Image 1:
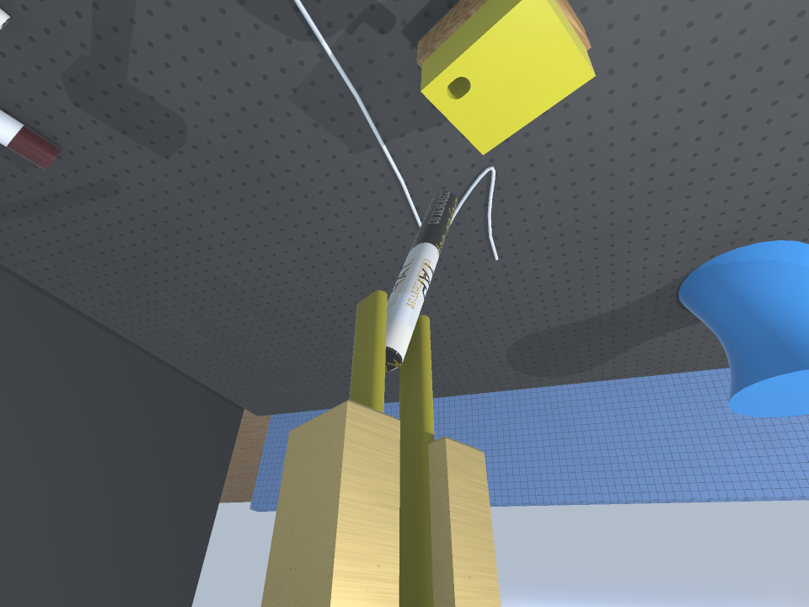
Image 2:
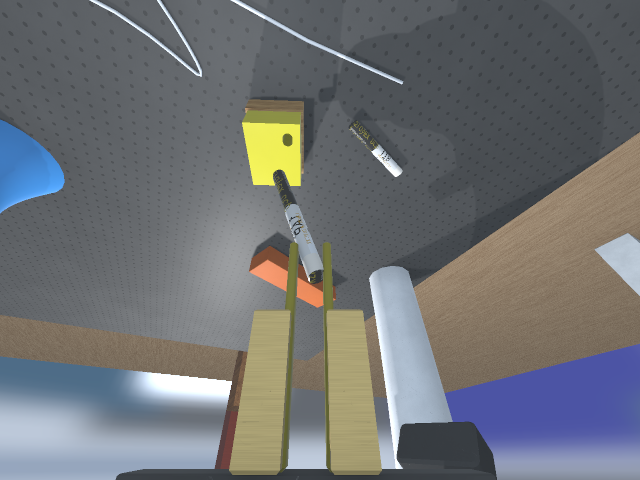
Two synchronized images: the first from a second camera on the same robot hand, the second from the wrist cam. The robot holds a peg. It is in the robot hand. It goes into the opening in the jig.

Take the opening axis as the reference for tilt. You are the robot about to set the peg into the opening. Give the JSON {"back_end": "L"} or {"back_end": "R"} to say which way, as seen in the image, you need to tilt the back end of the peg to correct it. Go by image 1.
{"back_end": "R"}

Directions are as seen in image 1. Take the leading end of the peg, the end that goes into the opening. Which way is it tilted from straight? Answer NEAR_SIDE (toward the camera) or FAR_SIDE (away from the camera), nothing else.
FAR_SIDE

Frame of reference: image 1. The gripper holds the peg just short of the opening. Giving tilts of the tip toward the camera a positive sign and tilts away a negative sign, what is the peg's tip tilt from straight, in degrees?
-14°

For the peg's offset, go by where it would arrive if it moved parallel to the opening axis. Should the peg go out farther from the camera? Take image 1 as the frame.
No

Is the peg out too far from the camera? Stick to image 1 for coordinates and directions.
Yes

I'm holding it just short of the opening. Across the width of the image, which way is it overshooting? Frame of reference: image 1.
To the left.
